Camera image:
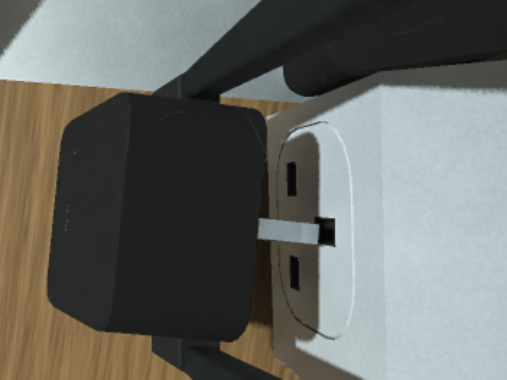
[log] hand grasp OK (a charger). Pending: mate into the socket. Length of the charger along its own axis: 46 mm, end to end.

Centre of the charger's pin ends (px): (280, 233)
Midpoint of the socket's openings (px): (309, 228)
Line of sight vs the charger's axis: 54 deg
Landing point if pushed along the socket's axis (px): (307, 232)
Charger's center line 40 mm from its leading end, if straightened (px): (94, 240)
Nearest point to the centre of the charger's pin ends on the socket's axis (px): (282, 229)
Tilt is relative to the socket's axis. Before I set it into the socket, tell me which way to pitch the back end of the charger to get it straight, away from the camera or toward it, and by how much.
Away from the camera by 19°
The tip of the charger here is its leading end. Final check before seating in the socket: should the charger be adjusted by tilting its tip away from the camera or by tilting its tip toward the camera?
It should be adjusted by tilting its tip 19° toward the camera.
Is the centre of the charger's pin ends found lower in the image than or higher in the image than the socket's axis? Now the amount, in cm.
Lower, 0.08 cm
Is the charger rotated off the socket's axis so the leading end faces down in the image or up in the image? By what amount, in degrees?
Down, 8 deg
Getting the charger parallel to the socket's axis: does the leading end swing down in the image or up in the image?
Up
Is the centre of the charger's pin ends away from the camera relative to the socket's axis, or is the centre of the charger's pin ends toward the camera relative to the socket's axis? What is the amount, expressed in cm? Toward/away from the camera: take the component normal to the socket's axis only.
Away, 0.09 cm
